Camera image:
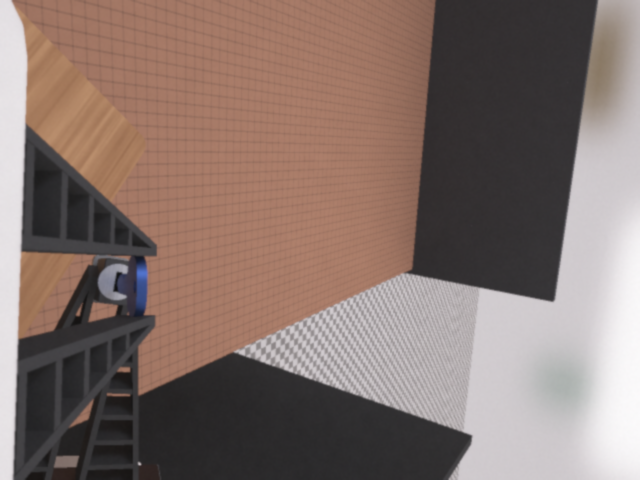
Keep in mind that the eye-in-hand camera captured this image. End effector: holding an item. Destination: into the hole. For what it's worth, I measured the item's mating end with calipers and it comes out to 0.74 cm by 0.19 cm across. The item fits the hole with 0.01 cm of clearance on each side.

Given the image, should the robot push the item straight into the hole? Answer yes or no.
No. Roll the item 8.4 degrees clockwise, as seen from its back end. Then push it straight in.

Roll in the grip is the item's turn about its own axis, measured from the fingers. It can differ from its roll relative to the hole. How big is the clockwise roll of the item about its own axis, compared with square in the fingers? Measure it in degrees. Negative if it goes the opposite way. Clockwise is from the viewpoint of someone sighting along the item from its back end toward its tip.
0.0
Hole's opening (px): (117,281)
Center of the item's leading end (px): (120,282)
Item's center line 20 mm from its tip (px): (129,284)
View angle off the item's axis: 8.5 degrees
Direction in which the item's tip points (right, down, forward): [-0.49, 0.04, 0.87]

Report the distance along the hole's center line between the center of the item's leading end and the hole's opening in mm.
Unclear from nearly end-on: about 0 to 13 mm. A look from the side would help.
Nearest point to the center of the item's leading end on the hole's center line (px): (120,282)
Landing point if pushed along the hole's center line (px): (117,281)
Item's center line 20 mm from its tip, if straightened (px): (130,284)
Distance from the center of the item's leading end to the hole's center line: 0.1 mm
